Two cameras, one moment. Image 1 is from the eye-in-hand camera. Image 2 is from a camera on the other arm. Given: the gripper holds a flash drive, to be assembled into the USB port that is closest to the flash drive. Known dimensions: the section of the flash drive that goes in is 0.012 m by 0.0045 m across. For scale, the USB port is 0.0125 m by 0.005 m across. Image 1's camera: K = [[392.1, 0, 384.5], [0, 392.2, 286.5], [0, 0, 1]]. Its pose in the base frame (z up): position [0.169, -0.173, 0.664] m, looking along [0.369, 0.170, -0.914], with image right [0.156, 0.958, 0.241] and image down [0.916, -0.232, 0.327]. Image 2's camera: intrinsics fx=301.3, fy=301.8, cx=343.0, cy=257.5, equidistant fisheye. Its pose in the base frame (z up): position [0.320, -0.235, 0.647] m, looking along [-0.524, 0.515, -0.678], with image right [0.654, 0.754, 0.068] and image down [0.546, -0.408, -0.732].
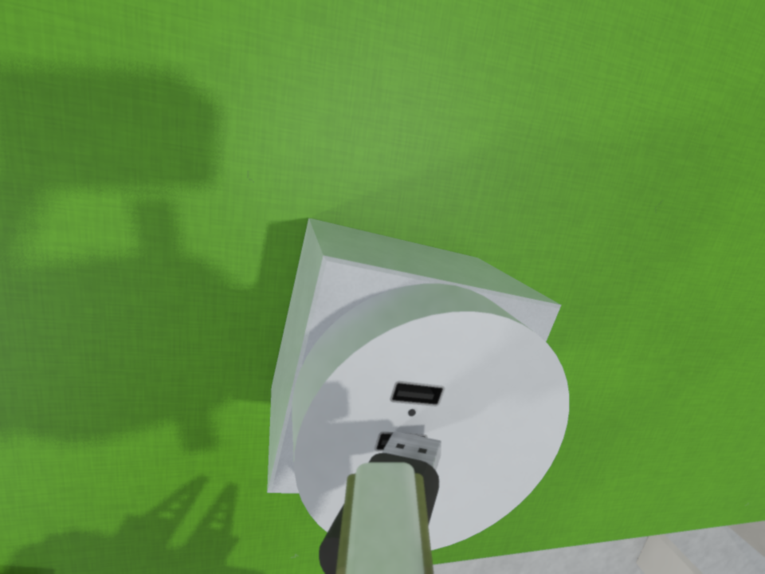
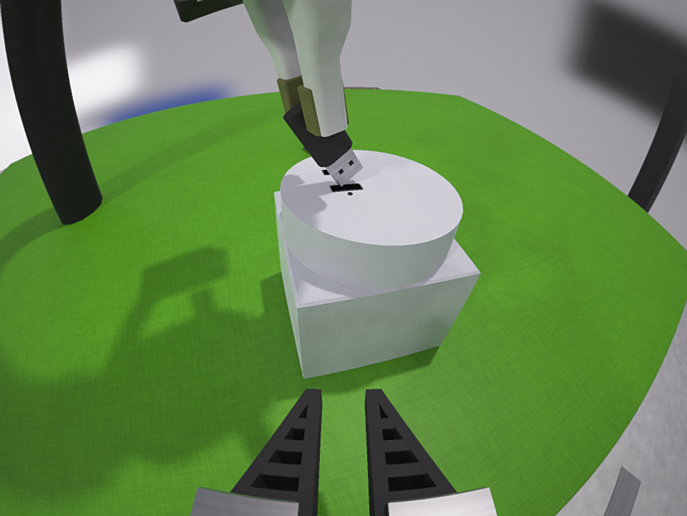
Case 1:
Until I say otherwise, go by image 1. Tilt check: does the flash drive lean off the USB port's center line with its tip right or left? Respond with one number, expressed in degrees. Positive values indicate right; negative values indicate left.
27
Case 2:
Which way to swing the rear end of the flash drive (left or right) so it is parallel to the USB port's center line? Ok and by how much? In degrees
Right, 27°
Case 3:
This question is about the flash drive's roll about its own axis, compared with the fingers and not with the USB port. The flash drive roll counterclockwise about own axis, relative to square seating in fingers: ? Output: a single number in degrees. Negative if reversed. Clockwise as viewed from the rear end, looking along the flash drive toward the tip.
2
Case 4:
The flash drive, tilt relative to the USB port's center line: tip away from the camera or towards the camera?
Away
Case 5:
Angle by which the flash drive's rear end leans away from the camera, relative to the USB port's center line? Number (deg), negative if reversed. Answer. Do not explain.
-20
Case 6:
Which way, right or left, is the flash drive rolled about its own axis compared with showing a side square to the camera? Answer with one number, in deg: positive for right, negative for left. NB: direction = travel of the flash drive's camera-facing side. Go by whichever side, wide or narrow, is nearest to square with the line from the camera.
-19
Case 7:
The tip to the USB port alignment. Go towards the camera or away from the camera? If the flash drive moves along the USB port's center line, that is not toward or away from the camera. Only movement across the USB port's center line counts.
Away
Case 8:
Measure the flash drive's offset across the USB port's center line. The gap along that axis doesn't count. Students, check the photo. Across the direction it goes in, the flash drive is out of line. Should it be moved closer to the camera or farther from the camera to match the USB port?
Farther
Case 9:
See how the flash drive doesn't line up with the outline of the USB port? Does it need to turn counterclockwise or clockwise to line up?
clockwise
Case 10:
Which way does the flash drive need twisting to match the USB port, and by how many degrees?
Clockwise, 16°
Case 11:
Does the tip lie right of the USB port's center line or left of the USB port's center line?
Right
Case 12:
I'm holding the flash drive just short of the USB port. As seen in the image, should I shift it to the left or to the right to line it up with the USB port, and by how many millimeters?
To the left, 4 mm
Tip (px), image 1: [417, 443]
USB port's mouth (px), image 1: [401, 442]
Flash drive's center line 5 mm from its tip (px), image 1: [411, 455]
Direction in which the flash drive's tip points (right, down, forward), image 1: [0.32, -0.19, 0.93]
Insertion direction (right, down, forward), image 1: [-0.24, -0.33, 0.91]
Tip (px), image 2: [349, 175]
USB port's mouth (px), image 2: [346, 187]
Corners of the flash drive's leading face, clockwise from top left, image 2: [336, 183], [357, 164], [363, 167], [341, 187]
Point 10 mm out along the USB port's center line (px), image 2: [348, 165]
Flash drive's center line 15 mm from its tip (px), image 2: [331, 148]
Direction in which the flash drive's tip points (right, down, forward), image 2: [0.47, 0.53, 0.71]
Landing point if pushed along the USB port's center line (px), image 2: [349, 183]
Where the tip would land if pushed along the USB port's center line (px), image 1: [412, 433]
